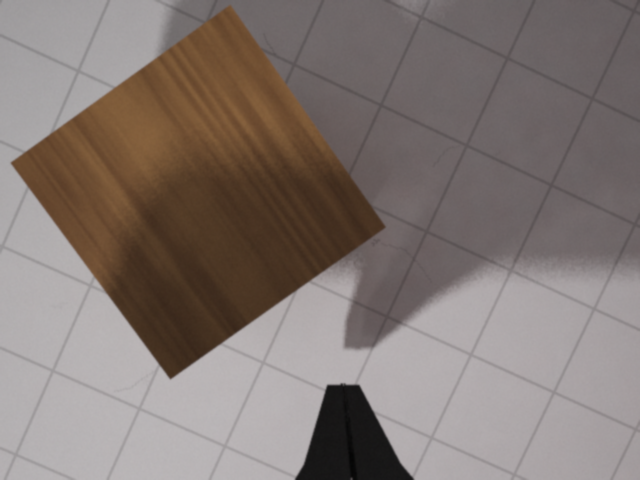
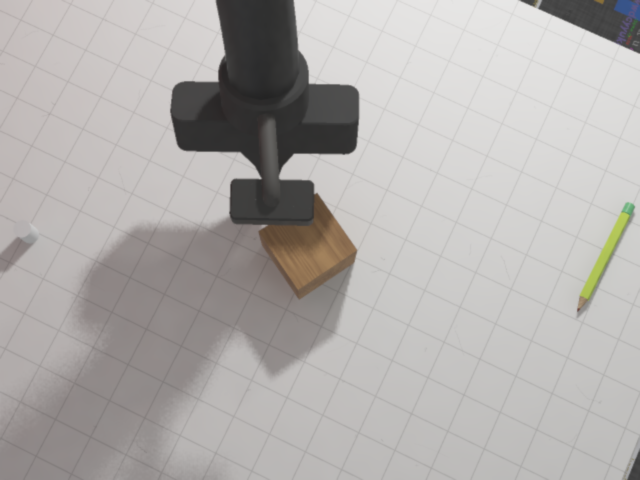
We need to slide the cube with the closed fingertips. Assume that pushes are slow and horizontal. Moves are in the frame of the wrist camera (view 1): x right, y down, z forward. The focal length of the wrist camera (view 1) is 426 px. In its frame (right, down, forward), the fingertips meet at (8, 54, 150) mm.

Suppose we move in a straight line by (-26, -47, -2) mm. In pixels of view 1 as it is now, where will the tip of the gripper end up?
(269, 259)

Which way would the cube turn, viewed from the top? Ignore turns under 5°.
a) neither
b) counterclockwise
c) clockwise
a

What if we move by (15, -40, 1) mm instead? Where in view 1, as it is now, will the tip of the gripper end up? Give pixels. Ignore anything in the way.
(385, 279)

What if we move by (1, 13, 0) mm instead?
(346, 429)

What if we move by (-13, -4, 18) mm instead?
(308, 368)

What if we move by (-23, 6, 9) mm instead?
(280, 402)
